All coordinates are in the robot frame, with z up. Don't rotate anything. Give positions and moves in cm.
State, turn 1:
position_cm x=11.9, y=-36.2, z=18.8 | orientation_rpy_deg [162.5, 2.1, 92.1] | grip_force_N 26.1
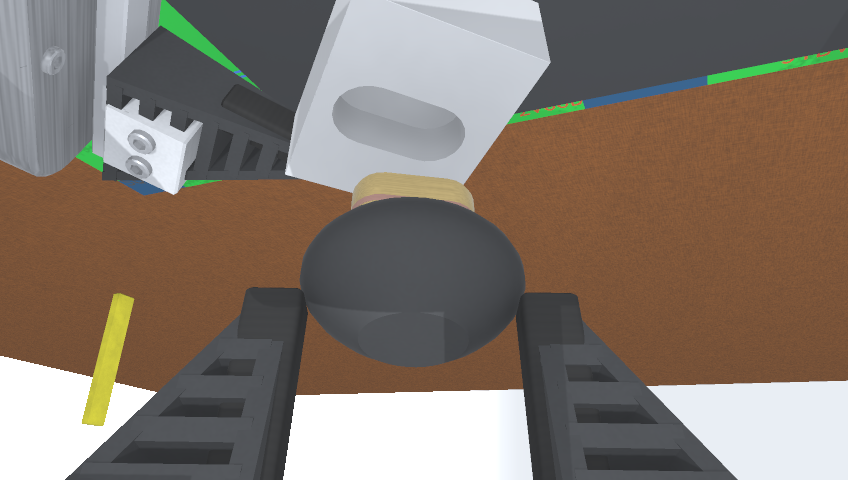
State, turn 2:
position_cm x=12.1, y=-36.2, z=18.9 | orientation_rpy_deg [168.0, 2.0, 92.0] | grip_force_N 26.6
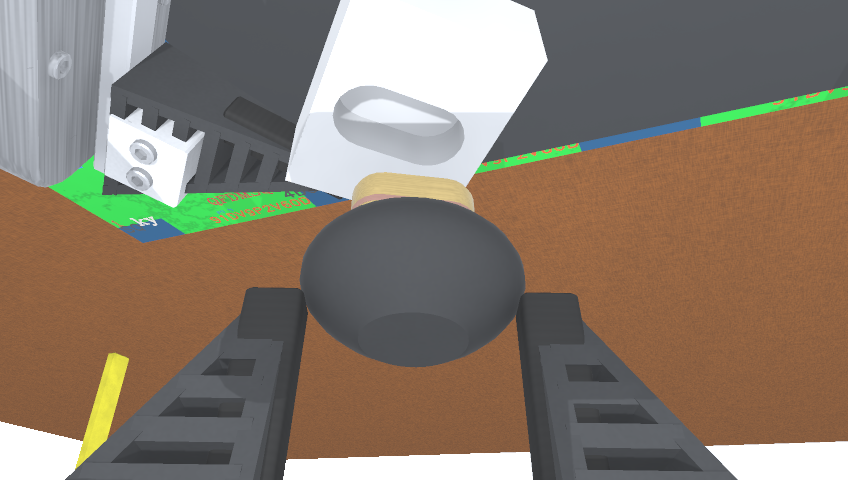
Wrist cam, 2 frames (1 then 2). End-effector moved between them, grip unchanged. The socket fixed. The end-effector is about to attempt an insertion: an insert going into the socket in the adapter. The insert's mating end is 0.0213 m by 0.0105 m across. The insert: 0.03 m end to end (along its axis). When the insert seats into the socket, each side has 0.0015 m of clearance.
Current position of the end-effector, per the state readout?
x=12.1, y=-36.2, z=18.9
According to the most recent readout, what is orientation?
[168.0, 2.0, 92.0]
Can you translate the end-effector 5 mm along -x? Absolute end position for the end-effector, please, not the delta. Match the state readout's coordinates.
x=11.6, y=-36.2, z=18.9
